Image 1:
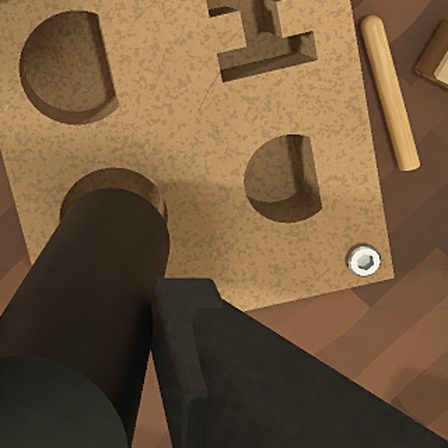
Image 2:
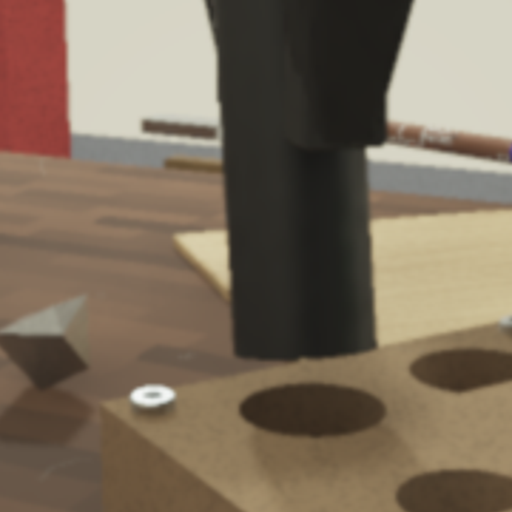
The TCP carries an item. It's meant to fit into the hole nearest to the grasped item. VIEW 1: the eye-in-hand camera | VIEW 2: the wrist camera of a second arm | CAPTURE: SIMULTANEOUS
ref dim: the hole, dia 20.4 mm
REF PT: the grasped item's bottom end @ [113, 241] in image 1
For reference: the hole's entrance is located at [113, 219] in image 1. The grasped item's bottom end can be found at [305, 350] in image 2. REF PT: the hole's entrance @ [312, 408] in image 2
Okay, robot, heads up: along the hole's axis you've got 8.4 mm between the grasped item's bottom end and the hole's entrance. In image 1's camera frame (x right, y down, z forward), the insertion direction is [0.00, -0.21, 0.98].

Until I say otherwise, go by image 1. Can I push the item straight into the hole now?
Not yet. Tilt the item's back end 12° to the right and 3° away from the viewer, pivoting on its leading end. Shift the item 0.6 mm to the right and 0.8 mm toward the viewer. Then slide it straight in.
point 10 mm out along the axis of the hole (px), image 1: [117, 239]
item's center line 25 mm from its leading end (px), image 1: [88, 304]
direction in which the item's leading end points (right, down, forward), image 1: [0.21, -0.20, 0.96]
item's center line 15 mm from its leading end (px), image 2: [299, 240]
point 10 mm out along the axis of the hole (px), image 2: [313, 339]
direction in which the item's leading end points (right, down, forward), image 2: [0.06, 1.00, 0.05]
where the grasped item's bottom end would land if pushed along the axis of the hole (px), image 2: [305, 408]
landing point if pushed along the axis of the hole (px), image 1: [110, 224]
